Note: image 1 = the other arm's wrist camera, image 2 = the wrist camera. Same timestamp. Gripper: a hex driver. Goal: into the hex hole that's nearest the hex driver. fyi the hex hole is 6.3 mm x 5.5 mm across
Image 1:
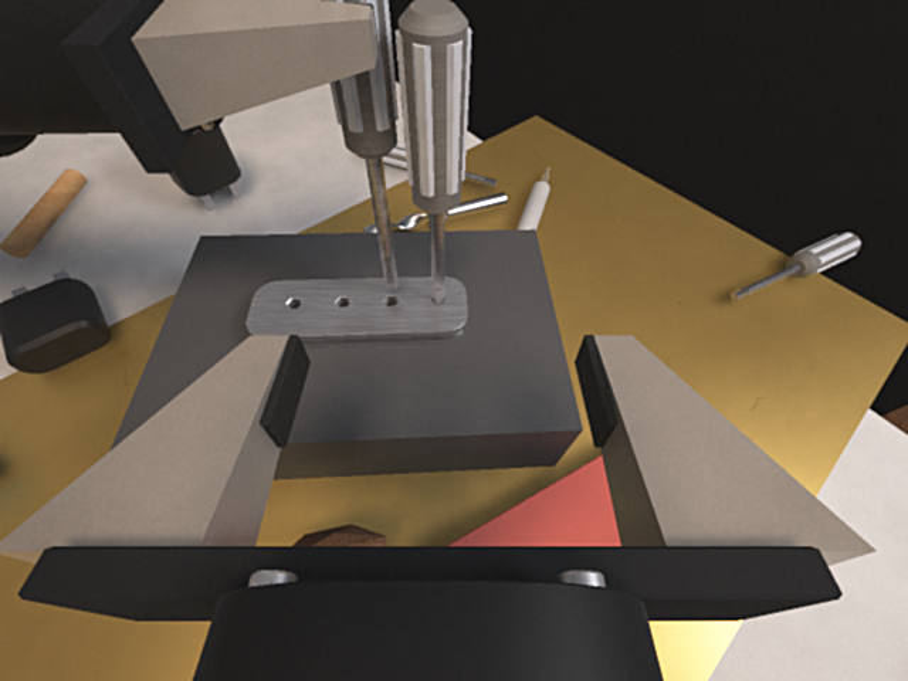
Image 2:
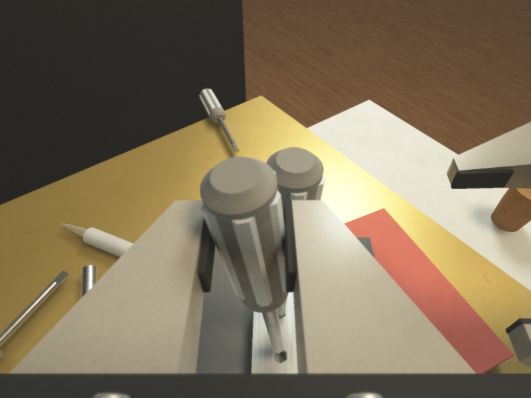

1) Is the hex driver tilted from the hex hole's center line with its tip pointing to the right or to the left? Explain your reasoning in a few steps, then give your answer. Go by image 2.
Tip at [278, 347]
50 mm back along its center line: [267, 304]
If it were straight, that would be at [283, 303]
The difference has a component of 15.6 px to the left
At about 2.75 px/mm, that's 15.6 / 2.75 = 5.7 mm
Its top leans asin(5.7 / 50) = 7° that way, so its tip points to the right
So: right
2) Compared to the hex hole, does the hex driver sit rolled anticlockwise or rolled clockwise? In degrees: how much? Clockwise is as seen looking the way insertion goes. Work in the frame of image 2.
anticlockwise, 1°
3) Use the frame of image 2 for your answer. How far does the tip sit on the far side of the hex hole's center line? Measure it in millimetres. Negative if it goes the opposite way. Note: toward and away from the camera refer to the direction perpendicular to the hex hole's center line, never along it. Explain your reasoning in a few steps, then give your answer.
Image 2: tip at [278, 347], hex hole at [280, 355]
Image 1: tip at [392, 286], hex hole at [391, 300]
Let g be the gap along the axis, d the offset away from image 2's camera, and s the offset to the right in image 2
s ≈ -1.5 mm
In image 2 it looks 3.4 mm out along the axis: 0.27 g + 0.96 d + 0.01 s = 3.4
In image 1 it looks 6.1 mm out along the axis: 0.64 g - 0.24 d - 0.73 s = 6.1
Solving: g = 8.3 mm, d = 1.2 mm
So: +1.2
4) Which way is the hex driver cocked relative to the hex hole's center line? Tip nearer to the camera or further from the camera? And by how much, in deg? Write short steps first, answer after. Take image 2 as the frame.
If it were straight, the hex driver would be seen about 17° from end-on
It's seen about 17° from end-on
Its top leans 17 - 17 = 0°
So: 0°
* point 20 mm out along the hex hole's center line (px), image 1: [385, 270]
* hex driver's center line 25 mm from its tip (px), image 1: [385, 239]
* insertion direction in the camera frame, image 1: [-0.02, 0.55, 0.83]
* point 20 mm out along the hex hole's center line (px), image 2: [282, 342]
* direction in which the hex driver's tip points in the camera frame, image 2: [0.12, 0.64, 0.76]
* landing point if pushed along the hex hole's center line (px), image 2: [277, 352]
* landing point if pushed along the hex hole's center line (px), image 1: [394, 298]
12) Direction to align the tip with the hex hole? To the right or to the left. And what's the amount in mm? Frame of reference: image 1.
left, 1.5 mm
